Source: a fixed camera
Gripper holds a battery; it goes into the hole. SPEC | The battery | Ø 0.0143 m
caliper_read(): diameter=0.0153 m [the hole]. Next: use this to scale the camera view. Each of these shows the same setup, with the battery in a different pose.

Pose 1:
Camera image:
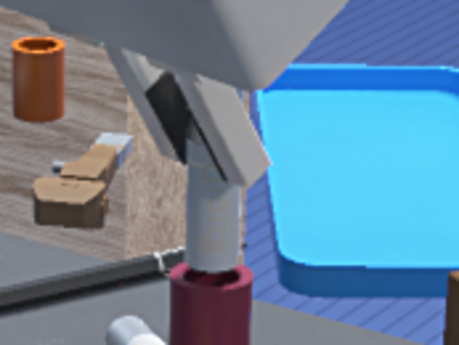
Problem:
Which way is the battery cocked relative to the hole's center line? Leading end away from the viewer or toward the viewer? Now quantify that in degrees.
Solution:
0°
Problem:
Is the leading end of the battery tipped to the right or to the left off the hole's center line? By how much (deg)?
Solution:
0°
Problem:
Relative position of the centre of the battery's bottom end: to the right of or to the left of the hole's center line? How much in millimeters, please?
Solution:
0 mm
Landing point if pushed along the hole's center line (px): [211, 273]

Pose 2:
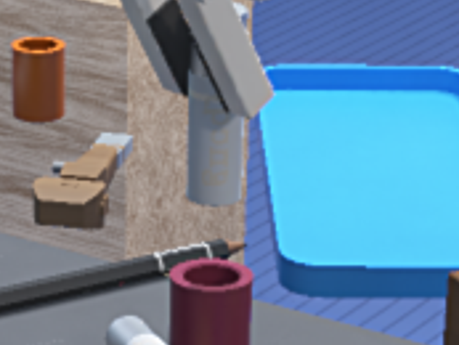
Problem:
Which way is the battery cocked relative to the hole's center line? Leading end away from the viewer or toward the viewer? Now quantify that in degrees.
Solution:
0°
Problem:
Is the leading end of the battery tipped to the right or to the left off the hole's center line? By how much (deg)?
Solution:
0°
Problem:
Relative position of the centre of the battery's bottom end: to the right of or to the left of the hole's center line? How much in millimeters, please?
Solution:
0 mm
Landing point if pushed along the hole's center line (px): [211, 274]
